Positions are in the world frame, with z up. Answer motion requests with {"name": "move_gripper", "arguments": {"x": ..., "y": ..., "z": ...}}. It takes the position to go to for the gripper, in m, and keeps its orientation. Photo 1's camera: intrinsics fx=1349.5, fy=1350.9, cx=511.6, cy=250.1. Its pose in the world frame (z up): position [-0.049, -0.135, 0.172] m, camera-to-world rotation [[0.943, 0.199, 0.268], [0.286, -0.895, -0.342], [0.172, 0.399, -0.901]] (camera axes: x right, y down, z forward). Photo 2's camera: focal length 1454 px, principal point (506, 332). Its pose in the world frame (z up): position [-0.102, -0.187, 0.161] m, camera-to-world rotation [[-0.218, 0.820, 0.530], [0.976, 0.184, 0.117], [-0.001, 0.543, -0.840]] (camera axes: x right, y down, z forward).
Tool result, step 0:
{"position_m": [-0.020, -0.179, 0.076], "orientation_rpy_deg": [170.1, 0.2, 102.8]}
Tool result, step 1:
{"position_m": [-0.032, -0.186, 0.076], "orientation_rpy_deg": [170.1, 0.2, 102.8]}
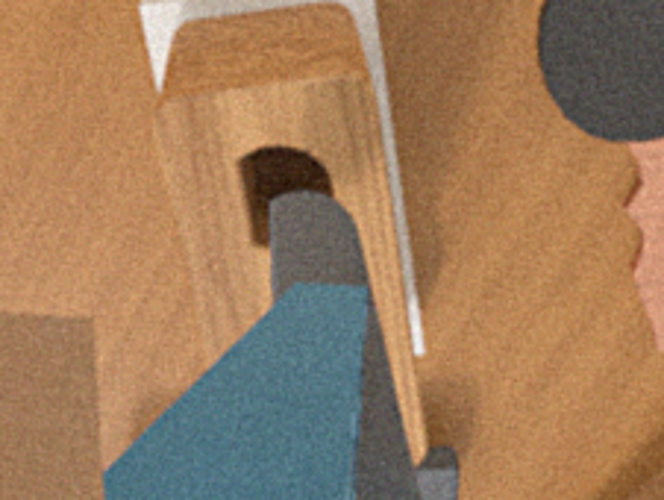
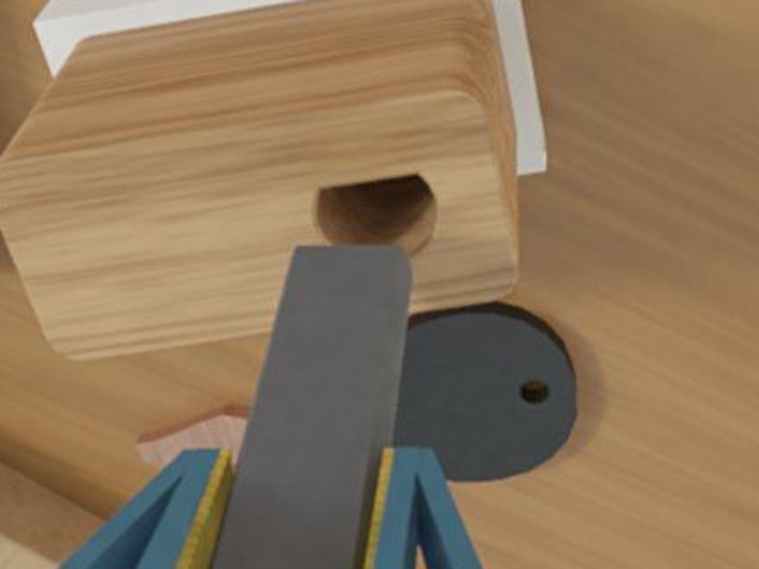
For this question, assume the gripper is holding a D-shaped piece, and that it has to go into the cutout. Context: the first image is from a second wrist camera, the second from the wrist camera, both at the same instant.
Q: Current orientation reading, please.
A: [170.1, 0.2, 102.8]

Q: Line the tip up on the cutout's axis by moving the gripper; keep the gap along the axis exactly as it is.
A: {"name": "move_gripper", "arguments": {"x": -0.035, "y": -0.185, "z": 0.076}}

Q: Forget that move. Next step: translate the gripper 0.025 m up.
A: {"name": "move_gripper", "arguments": {"x": -0.032, "y": -0.186, "z": 0.101}}

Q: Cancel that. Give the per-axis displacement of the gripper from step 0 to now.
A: [-0.012, -0.007, 0.000]
